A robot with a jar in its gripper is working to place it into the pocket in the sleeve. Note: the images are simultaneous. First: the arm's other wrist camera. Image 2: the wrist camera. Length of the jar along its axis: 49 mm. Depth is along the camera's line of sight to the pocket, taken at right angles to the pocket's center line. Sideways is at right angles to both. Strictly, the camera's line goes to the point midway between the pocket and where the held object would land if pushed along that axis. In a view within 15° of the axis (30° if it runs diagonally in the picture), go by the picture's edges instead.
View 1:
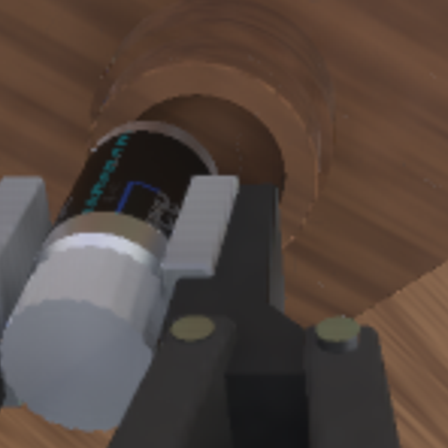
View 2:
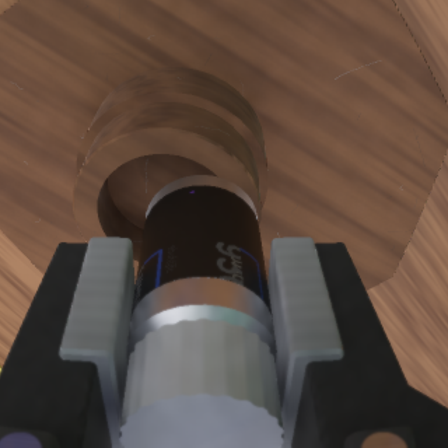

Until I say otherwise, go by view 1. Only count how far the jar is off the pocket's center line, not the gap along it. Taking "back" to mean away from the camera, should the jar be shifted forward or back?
forward
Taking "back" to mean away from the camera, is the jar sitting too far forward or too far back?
too far back
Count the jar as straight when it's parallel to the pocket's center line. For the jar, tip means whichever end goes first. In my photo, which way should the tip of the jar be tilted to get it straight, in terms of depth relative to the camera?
Away from the camera
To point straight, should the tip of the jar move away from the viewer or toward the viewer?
away
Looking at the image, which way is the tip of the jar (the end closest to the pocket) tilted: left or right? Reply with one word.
right
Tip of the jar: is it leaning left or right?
Right.
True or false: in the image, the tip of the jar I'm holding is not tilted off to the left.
True
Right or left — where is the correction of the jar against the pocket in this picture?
Right
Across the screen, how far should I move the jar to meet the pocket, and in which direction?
6 mm to the right
